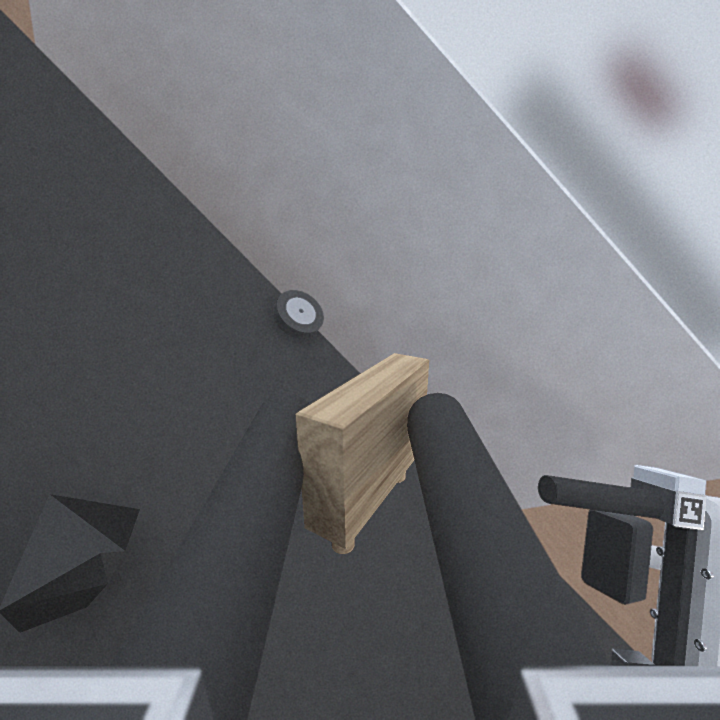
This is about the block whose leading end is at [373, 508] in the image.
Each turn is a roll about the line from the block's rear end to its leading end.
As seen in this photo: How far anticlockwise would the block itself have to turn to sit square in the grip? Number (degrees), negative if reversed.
31
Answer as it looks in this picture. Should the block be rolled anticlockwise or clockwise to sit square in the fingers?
anticlockwise
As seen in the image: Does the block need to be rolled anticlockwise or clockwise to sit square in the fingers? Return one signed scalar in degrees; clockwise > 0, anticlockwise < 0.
-31
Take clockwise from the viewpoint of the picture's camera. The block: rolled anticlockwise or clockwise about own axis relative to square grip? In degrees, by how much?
31 deg clockwise
